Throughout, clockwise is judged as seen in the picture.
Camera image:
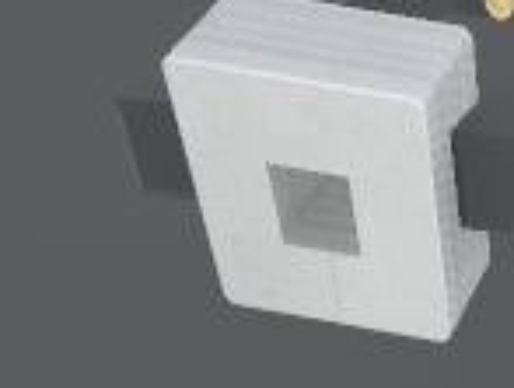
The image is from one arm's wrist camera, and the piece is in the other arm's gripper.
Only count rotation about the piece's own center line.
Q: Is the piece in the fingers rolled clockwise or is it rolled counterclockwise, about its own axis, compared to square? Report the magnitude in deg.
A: Clockwise, 4°

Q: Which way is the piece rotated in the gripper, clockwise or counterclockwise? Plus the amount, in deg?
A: Clockwise, 4°
